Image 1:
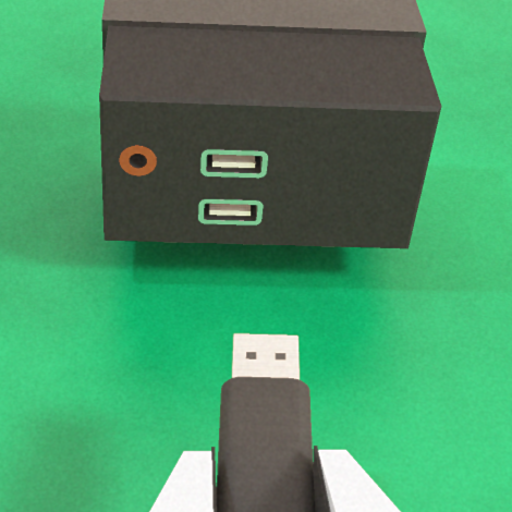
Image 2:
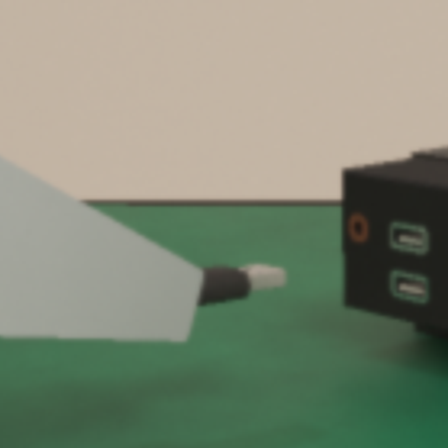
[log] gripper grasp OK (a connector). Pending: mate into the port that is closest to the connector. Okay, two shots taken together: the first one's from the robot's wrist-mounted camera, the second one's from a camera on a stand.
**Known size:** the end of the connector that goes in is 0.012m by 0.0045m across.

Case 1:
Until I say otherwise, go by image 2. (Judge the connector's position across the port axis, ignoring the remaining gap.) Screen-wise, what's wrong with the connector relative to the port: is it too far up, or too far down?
It's too far down on the screen.
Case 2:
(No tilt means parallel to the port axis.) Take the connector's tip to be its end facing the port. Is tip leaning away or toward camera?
toward
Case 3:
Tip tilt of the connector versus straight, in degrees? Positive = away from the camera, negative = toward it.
-3°
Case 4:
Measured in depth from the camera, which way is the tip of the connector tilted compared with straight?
Toward the camera
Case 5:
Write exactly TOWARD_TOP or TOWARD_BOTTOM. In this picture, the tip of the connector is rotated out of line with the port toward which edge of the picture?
TOWARD_BOTTOM
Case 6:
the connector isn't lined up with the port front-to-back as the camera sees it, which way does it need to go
back, away from the camera
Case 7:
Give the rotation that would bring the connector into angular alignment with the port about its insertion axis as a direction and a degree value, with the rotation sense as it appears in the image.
clockwise 3 deg
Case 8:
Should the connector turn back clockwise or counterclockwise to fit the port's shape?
clockwise
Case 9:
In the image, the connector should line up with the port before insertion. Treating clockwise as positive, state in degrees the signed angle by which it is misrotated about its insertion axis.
-3°
